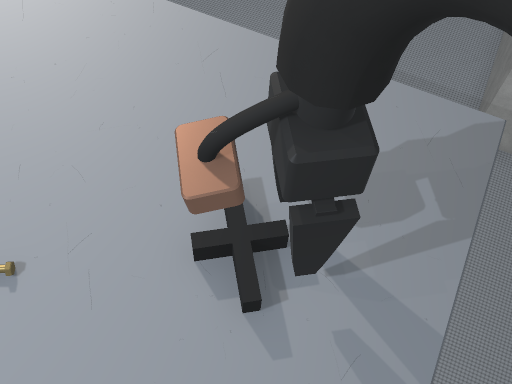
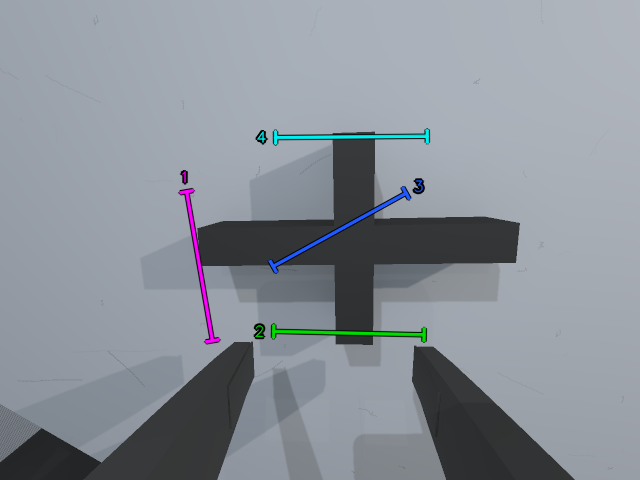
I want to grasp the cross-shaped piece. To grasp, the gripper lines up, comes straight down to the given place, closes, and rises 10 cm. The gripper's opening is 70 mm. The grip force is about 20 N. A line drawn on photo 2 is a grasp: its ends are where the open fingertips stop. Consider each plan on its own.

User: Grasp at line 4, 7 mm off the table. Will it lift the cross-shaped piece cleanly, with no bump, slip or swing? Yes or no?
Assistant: Yes

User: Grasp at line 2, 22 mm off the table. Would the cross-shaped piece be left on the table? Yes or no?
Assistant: No

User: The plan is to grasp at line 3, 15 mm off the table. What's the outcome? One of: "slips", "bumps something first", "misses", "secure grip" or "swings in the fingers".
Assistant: bumps something first
